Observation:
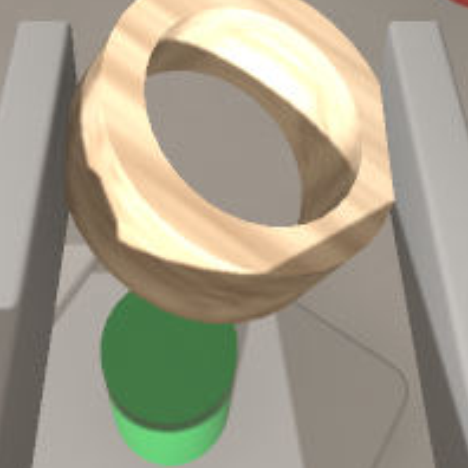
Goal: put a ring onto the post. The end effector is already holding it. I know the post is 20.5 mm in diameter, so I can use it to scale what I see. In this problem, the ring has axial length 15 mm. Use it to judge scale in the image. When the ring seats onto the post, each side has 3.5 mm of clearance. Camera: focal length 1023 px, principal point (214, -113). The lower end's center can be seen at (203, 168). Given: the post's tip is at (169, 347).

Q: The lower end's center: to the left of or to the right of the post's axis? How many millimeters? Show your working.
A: Lower end at (203, 168), post at (169, 347)
Gap along the axis ≈ 40.5 mm
Pushed straight on, it lands at (199, 275)
Its miss has a component of 30.5 px to the right
Scale that way ≈ 6.6 px/mm
Offset = 30.5 / 6.6 = 4.6 mm
Answer: Right, 4.6 mm
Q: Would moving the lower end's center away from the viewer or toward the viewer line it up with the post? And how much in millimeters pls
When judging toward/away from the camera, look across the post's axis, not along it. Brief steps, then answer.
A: Lower end at (203, 168), post at (169, 347)
Gap along the axis ≈ 40.5 mm
Pushed straight on, it lands at (199, 275)
Its miss has a component of 71.4 px away from the viewer
Scale that way ≈ 6.86 px/mm
Offset = 71.4 / 6.86 = 10.4 mm
Answer: Toward, 10.4 mm
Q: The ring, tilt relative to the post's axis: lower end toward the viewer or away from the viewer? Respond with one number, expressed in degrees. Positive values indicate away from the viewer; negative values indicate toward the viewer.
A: -4
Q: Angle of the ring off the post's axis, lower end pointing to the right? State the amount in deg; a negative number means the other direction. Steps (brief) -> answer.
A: Lower end at (203, 168)
10 mm back along its center line: (237, 131)
If it were straight, that would be at (204, 133)
The difference has a component of 33.0 px to the right
At about 8.56 px/mm, that's 33.0 / 8.56 = 3.9 mm
Its tail end leans asin(3.9 / 10) = 23° that way, so its lower end points to the left
Answer: -23
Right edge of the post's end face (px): (237, 346)
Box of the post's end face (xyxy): [100, 277, 237, 422]
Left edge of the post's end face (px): (100, 347)
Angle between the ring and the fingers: 77 deg
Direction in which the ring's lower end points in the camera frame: [-0.40, 0.62, 0.67]
